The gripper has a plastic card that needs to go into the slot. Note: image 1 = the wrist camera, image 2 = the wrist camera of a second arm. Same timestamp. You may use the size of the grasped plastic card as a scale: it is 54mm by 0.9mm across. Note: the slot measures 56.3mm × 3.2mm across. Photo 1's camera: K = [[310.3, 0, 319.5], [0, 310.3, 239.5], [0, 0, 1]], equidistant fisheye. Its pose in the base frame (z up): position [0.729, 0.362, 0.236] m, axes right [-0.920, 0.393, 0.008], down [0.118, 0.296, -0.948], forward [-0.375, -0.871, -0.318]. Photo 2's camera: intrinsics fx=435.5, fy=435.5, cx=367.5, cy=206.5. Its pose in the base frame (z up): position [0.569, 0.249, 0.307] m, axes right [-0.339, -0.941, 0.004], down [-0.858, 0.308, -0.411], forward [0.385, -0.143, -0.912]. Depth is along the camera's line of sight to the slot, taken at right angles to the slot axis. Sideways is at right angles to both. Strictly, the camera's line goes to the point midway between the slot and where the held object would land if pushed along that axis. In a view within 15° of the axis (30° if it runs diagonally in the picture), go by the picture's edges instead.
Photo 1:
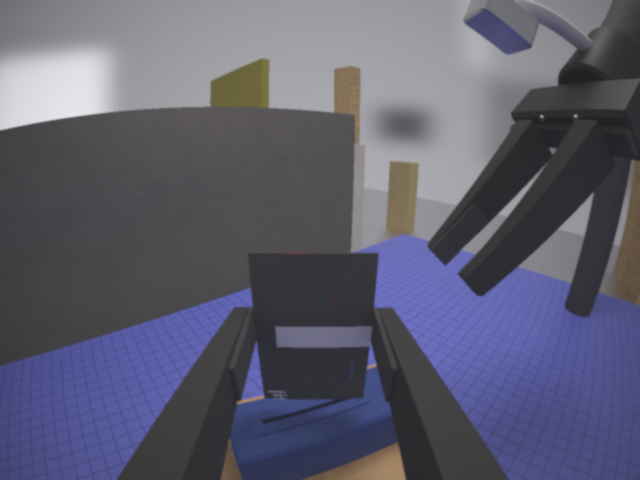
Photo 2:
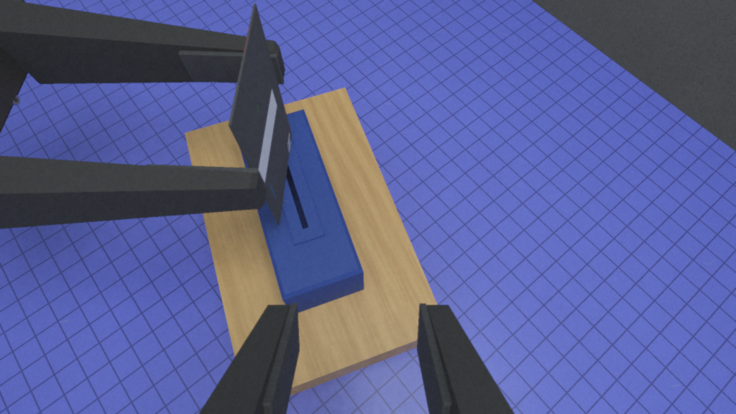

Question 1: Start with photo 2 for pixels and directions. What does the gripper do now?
Roll the plastic card 22 degrees anticlockwise, as seen from its rear end. Shift the plastic card 2.0 mm to the right and 1.5 mm further from the camera. Then slide it straight in.
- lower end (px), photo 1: (313, 399)
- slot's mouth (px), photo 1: (310, 409)
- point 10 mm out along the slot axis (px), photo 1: (309, 398)
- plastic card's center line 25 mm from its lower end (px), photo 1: (313, 366)
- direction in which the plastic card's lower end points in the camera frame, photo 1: [-0.01, 0.95, 0.32]
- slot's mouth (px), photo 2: (291, 183)
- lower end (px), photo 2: (285, 177)
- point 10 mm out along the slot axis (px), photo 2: (288, 174)
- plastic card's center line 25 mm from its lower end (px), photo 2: (276, 152)
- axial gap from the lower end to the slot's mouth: 10.5 mm
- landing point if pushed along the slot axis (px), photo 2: (288, 186)
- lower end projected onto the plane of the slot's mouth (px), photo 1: (313, 411)
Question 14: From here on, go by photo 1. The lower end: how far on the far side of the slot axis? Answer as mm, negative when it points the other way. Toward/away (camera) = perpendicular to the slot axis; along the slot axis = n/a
-1.2
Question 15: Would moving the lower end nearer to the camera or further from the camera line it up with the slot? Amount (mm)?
further, 1.2 mm
